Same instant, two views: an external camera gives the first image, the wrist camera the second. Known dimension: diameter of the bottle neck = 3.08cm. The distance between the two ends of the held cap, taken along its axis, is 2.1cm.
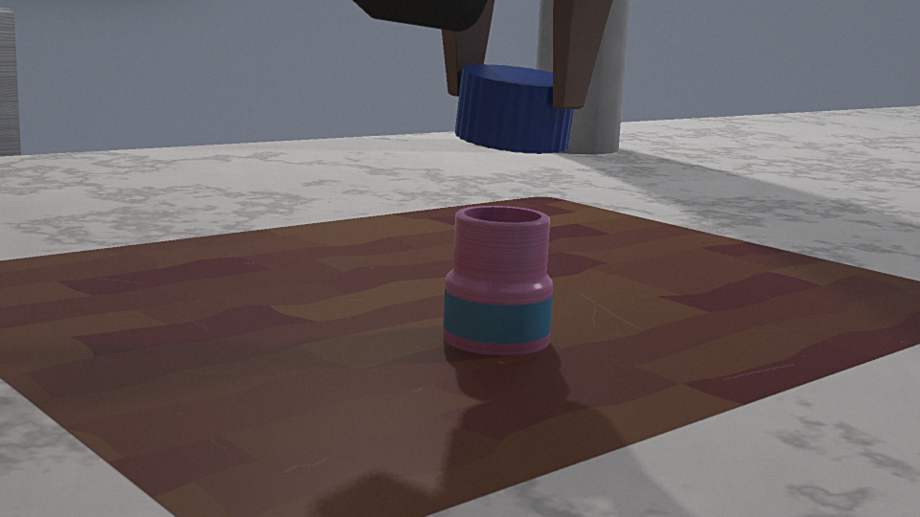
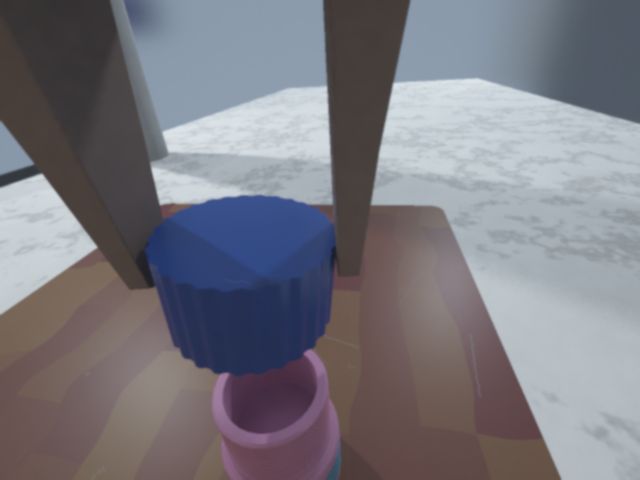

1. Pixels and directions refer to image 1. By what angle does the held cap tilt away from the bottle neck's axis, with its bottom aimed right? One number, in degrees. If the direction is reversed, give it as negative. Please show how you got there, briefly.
Bottom at [511, 139]
20 mm back along its center line: [519, 78]
If it were straight, that would be at [515, 77]
The difference has a component of 4.7 px right
At about 3.15 px/mm, that's 4.7 / 3.15 = 1.5 mm
Its rear end leans asin(1.5 / 20) = 4° that way, so its bottom points left
So: -4
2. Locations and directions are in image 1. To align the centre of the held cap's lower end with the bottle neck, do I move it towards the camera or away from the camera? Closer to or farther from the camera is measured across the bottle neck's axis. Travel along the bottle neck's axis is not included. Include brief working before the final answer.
Image 1: bottom at [511, 139], bottle neck at [502, 214]
Image 2: bottom at [253, 306], bottle neck at [270, 384]
Let g be the gap along the axis, d the offset away from image 1's camera, and s the offset to the right in image 1
s ≈ 1.6 mm
In image 1 it looks 24.3 mm out along the axis: 0.98 g + 0.19 d = 24.3
In image 2 it looks 17.6 mm out along the axis: 0.59 g + 0.77 d + 0.25 s = 17.6
Solving: g = 24.0 mm, d = 3.9 mm
So: Towards
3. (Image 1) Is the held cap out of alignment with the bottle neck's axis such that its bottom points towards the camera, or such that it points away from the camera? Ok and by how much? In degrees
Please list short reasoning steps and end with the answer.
If it were straight, the held cap would be seen about 83° from end-on
It's seen about 78° from end-on
Its rear end leans 83 - 78 = 5° towards the camera, so its bottom points away from the camera
So: 5 degrees away
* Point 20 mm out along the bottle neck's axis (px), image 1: [506, 153]
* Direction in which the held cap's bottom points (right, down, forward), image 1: [-0.11, 0.94, 0.31]
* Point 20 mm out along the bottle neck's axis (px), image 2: [258, 331]
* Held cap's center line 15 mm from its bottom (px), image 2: [249, 255]
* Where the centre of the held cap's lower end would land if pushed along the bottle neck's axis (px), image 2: [268, 370]
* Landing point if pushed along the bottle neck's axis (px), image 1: [507, 212]
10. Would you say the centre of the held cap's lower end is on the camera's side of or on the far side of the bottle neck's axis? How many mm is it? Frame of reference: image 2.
4.3 mm to the far side
